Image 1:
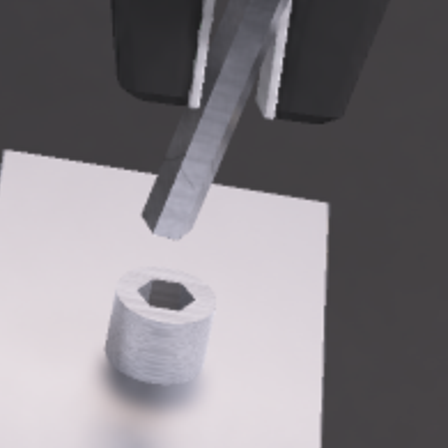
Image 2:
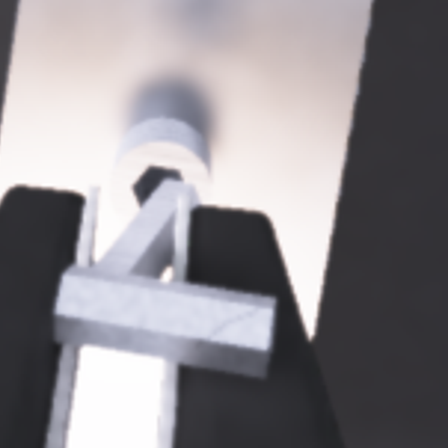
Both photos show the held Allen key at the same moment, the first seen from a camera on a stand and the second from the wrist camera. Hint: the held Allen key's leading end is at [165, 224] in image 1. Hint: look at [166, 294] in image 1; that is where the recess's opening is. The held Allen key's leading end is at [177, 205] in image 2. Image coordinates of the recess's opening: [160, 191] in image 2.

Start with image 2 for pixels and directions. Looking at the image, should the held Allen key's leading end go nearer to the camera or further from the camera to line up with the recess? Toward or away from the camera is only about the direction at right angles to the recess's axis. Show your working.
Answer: Image 2: leading end at [177, 205], recess at [160, 191]
Image 1: leading end at [165, 224], recess at [166, 294]
Let g be the gap along the axis, d the offset away from image 2's camera, and s the offset to the right in image 2
s ≈ 1.8 mm
In image 2 it looks 1.1 mm out along the axis: 0.36 g + 0.93 d - 0.01 s = 1.1
In image 1 it looks 7.1 mm out along the axis: 0.84 g + 0.53 d - 0.07 s = 7.1
Solving: g = 10.4 mm, d = -2.8 mm
Answer: further

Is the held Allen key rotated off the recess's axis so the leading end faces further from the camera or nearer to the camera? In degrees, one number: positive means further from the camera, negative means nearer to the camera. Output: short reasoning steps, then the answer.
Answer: Leading end at [177, 205]
30 mm back along its center line: [115, 289]
If it were straight, that would be at [166, 357]
The difference has a component of 58.8 px nearer to the camera
At about 12.61 px/mm, that's 58.8 / 12.61 = 4.7 mm
Its rear end leans asin(4.7 / 30) = 9° that way, so its leading end points further from the camera
Answer: 9

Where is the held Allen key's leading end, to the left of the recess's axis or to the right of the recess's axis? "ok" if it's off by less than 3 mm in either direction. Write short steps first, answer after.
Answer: Leading end at [177, 205], recess at [160, 191]
Gap along the axis ≈ 10.3 mm
Pushed straight in, it lands at [180, 167]
Its miss has a component of 17.4 px to the right
Scale that way ≈ 9.74 px/mm
Offset = 17.4 / 9.74 = 1.8 mm
Answer: ok
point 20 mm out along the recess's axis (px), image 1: [197, 132]
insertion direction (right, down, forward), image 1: [-0.15, 0.86, 0.49]
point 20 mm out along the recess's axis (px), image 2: [152, 275]
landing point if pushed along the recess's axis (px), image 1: [149, 307]

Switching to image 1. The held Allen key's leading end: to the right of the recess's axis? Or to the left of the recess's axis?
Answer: left
